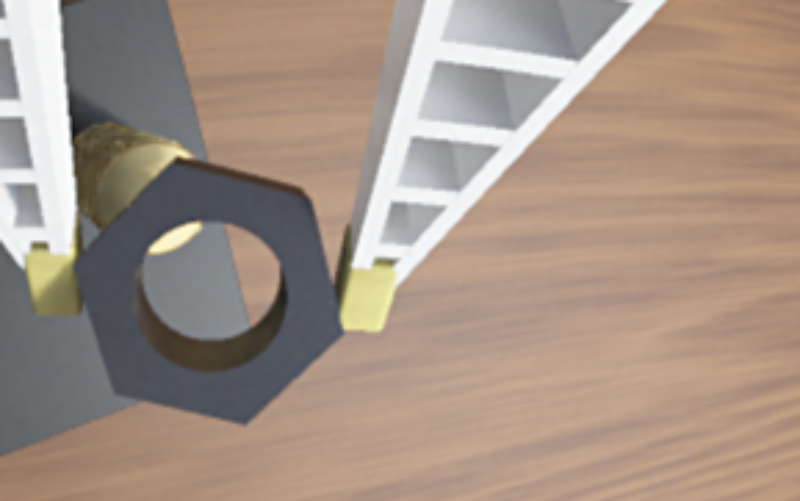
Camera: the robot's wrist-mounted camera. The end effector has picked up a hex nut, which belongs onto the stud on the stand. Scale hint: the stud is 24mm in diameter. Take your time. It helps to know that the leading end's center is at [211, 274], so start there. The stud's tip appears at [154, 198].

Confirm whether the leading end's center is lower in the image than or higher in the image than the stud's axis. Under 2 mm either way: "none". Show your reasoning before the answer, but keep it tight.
Leading end at [211, 274], stud at [154, 198]
Gap along the axis ≈ 24.2 mm
Pushed straight on, it lands at [174, 246]
Its miss has a component of 49.7 px down in the image
Scale that way ≈ 4.89 px/mm
Offset = 49.7 / 4.89 = 10.2 mm
Answer: Lower

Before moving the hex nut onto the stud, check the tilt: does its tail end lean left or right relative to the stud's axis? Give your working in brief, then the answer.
Leading end at [211, 274]
20 mm back along its center line: [209, 298]
If it were straight, that would be at [249, 303]
The difference has a component of 37.7 px left
At about 6.04 px/mm, that's 37.7 / 6.04 = 6.2 mm
Its tail end leans asin(6.2 / 20) = 18° that way, so its leading end points right
Answer: Left

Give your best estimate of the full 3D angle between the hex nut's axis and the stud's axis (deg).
19°
